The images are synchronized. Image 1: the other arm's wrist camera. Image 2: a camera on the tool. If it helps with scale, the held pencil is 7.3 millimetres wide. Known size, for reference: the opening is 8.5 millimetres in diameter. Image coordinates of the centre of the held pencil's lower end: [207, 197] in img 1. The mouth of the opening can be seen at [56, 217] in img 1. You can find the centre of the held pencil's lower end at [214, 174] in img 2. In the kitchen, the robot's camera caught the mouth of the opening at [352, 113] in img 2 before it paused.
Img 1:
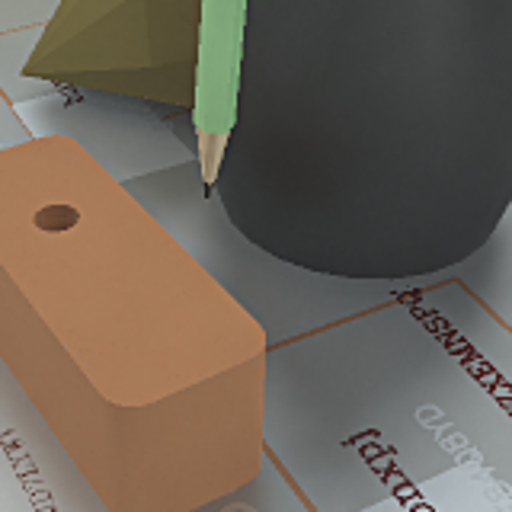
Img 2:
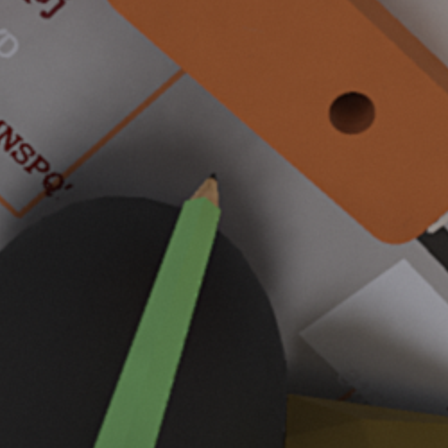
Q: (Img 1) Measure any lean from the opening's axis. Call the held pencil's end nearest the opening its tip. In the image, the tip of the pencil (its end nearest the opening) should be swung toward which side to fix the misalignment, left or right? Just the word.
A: right

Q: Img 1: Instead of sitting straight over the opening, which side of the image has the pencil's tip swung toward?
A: Left

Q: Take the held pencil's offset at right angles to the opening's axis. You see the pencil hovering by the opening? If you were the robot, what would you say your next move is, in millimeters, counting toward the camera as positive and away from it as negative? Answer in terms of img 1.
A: +3.2 mm

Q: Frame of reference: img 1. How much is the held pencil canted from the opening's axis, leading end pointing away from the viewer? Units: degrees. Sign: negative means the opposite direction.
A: 1.4
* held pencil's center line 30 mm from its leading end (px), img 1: [219, 57]
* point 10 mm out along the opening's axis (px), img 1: [51, 172]
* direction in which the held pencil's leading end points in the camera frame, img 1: [-0.07, 0.75, 0.65]
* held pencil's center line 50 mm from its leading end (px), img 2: [164, 325]
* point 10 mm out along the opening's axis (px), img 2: [356, 134]
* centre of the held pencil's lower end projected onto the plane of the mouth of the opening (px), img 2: [214, 173]
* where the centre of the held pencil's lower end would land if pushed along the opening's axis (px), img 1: [207, 198]

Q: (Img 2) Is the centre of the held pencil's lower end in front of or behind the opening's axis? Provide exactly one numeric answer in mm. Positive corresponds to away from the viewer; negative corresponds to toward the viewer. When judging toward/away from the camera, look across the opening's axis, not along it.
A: 11.9

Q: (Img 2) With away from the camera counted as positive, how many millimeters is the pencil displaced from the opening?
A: 11.9 mm
